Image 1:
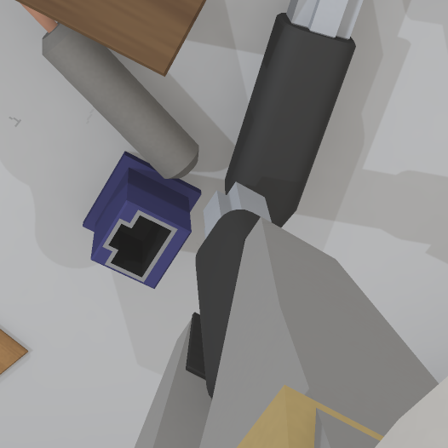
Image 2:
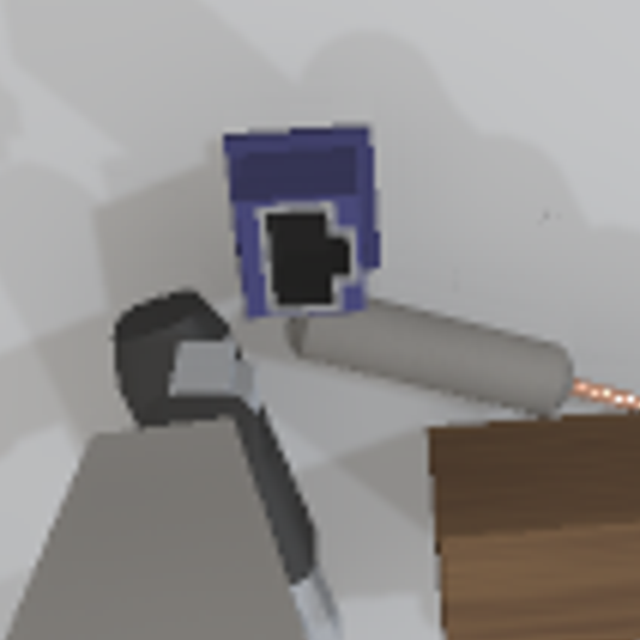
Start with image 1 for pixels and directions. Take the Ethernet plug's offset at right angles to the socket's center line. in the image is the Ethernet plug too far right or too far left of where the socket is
too far right
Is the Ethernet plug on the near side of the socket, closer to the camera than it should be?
Yes
